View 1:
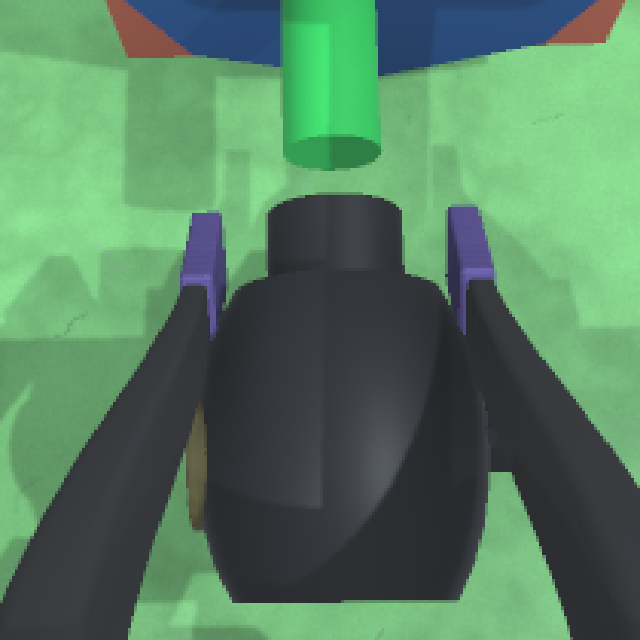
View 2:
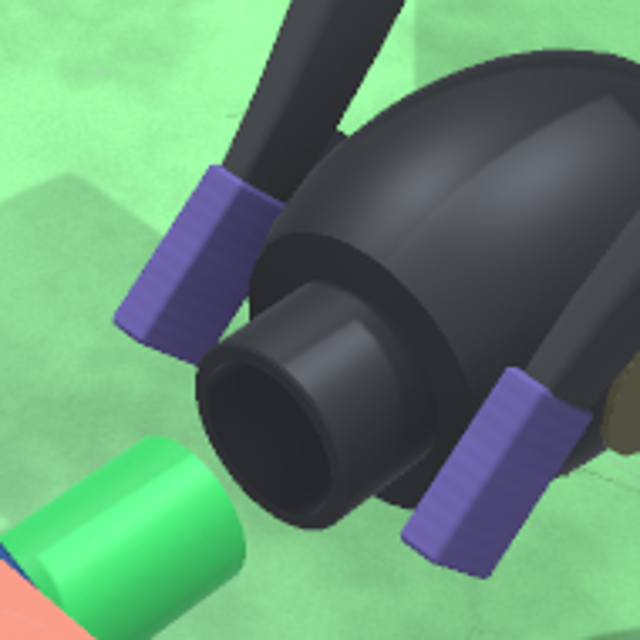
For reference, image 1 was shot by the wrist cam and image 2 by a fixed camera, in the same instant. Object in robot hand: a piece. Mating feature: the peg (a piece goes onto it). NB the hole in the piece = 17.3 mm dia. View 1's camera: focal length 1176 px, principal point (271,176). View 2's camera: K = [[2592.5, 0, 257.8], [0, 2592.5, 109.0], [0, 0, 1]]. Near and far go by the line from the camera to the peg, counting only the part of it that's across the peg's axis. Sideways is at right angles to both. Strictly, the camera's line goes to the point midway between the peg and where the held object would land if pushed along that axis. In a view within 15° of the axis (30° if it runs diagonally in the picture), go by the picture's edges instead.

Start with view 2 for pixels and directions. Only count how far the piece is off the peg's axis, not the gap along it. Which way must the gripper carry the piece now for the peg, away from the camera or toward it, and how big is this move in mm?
Away from the camera, 1 mm.
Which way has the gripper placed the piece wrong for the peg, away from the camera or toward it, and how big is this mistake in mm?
Toward the camera, 1 mm.
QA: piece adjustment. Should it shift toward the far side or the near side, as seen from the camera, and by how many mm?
Far side, 1 mm
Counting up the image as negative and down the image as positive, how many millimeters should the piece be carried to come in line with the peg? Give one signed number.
+1 mm
